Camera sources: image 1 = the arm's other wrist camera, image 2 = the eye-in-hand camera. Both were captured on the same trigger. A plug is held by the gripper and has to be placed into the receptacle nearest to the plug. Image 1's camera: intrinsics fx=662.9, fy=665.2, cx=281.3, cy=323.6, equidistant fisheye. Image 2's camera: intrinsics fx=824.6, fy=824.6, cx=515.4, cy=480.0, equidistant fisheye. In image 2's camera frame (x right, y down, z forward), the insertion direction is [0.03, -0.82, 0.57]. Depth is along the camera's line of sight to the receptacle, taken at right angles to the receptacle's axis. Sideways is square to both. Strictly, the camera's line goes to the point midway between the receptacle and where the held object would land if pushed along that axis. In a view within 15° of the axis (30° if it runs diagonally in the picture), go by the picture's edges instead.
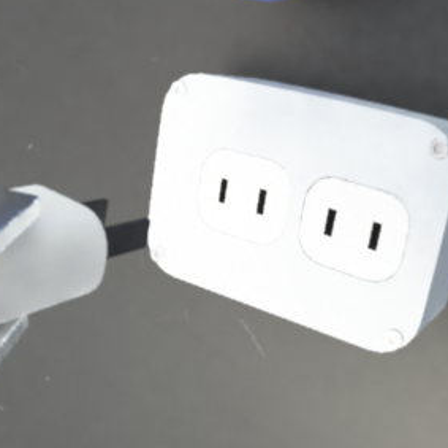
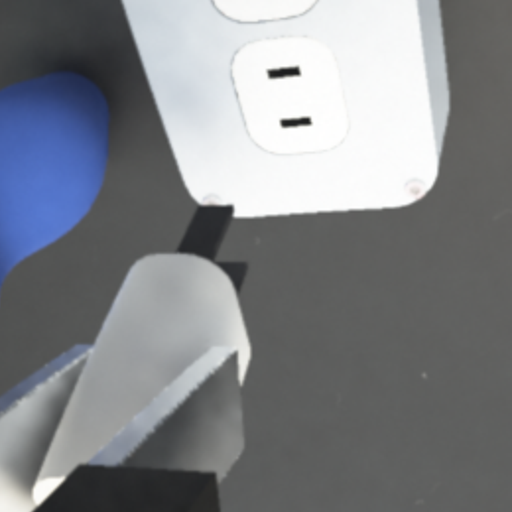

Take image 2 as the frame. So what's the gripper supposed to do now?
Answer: Roll the plug 6° anticlockwise, as seen from its back end. Then guide it straight in.
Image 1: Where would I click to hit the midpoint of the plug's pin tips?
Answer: [125, 222]
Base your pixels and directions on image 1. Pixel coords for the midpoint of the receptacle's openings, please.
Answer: [241, 196]
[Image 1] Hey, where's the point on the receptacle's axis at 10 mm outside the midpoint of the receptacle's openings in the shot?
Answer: [221, 200]
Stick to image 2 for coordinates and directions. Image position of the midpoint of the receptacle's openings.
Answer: [289, 97]
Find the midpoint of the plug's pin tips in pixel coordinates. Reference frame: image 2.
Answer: [224, 235]
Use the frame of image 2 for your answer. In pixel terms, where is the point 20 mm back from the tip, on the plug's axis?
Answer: [190, 317]
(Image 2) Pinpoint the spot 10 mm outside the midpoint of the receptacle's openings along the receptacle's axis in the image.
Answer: [278, 121]
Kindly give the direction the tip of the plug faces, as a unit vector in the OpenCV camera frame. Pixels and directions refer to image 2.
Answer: [0.03, -0.82, 0.57]
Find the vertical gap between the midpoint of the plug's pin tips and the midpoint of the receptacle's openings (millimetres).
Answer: 48.2 mm
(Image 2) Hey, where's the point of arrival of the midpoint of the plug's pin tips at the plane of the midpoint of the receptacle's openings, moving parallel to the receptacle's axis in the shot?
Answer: [289, 97]
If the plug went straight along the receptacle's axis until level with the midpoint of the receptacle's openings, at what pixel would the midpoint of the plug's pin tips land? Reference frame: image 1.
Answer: [242, 196]
